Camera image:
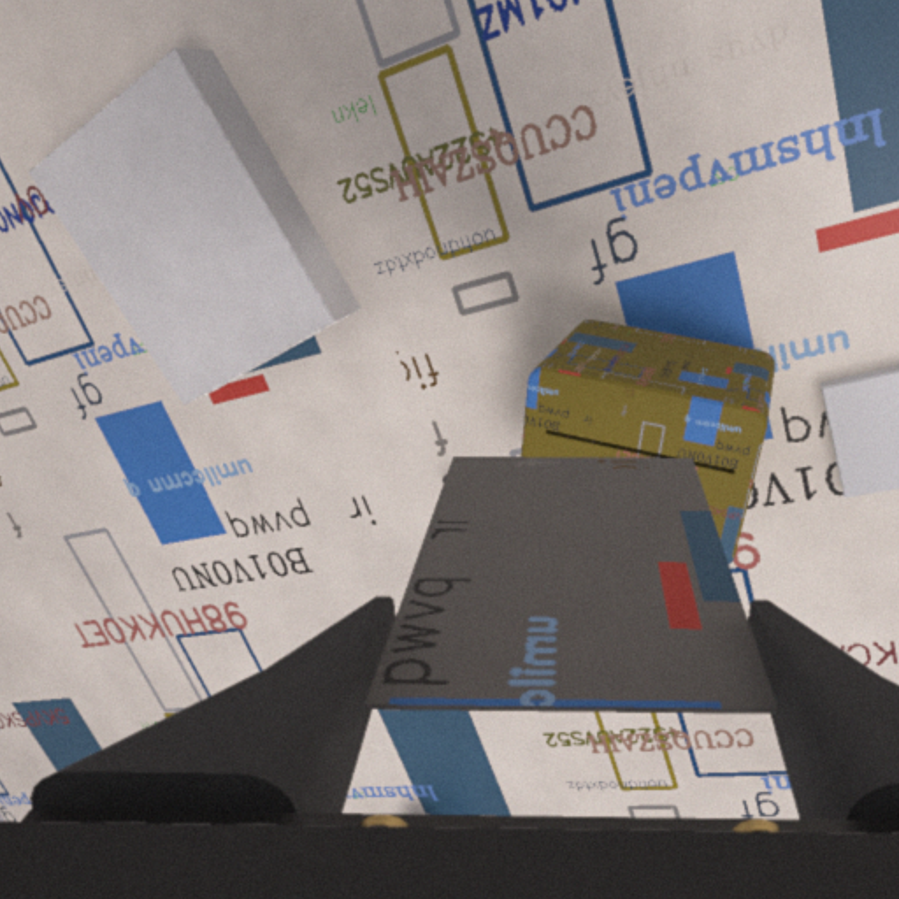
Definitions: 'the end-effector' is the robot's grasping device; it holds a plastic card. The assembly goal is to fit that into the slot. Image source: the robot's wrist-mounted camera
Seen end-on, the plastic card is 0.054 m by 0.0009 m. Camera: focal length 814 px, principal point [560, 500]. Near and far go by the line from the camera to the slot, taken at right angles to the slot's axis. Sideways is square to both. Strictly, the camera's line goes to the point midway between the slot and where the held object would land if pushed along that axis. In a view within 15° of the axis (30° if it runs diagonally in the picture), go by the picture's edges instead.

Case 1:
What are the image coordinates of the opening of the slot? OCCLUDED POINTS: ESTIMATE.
[638, 451]
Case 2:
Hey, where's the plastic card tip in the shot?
[572, 458]
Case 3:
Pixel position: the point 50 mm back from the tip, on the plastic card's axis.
[571, 570]
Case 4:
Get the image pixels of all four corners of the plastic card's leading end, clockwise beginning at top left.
[459, 456], [686, 457], [685, 461], [459, 459]
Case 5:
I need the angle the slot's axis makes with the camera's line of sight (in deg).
25°
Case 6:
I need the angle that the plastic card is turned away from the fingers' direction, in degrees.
0°
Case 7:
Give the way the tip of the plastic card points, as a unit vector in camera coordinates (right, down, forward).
[0.02, -0.43, 0.90]
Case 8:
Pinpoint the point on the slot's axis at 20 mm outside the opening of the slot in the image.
[623, 481]
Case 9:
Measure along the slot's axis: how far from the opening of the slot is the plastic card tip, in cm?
4.5 cm
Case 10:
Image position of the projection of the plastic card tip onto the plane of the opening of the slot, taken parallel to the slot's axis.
[614, 394]
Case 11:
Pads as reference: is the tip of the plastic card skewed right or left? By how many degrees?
0°
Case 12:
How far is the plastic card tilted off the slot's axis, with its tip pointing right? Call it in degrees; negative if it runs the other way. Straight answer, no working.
-13
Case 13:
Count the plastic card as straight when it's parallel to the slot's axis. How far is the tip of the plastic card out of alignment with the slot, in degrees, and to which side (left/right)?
13 degrees, left
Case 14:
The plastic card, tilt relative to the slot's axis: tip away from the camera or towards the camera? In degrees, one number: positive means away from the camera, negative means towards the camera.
+8
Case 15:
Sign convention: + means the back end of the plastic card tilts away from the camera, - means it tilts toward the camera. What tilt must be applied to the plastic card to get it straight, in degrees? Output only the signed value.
+8
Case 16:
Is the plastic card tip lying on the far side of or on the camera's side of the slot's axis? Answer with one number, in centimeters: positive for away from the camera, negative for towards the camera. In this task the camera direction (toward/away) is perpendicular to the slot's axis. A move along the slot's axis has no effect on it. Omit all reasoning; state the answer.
-1.2
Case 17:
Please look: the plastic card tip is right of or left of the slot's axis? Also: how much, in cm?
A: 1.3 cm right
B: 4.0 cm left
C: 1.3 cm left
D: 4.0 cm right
C
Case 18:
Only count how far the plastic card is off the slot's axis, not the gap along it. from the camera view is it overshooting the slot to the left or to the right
to the left
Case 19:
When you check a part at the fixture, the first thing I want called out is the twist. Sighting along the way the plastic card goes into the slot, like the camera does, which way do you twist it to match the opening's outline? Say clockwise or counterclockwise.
clockwise
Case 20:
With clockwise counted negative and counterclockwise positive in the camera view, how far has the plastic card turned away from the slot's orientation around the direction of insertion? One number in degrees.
+7°
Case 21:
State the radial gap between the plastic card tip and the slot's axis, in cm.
1.8 cm
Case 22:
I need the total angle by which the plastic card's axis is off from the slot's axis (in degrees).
15°
